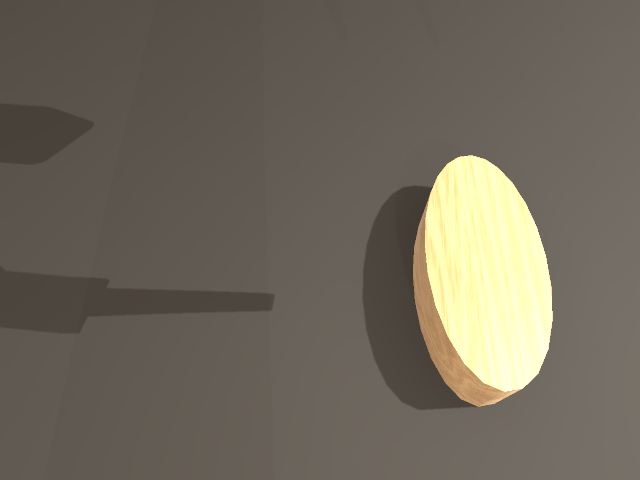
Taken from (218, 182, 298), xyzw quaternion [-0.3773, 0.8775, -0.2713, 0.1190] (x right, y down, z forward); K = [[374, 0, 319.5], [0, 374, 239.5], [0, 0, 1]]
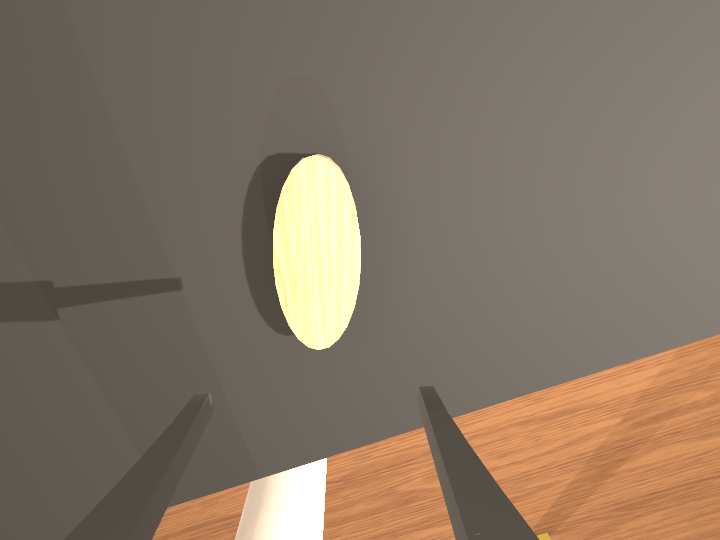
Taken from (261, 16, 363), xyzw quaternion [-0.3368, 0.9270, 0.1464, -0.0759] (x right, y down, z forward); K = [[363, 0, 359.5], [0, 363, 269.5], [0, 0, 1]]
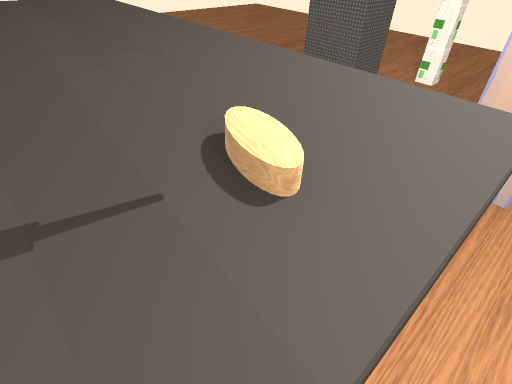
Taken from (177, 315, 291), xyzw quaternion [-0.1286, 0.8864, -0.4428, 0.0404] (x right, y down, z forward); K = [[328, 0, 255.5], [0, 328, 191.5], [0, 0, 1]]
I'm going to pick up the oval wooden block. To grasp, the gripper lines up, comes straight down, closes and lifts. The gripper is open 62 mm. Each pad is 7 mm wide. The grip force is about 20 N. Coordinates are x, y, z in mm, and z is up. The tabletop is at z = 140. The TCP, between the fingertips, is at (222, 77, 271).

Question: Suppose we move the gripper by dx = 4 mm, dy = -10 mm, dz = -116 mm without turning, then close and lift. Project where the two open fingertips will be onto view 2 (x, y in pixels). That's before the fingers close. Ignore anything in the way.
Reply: (283, 256) and (387, 254)

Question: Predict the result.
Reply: A finger hits the oval wooden block on the way in.
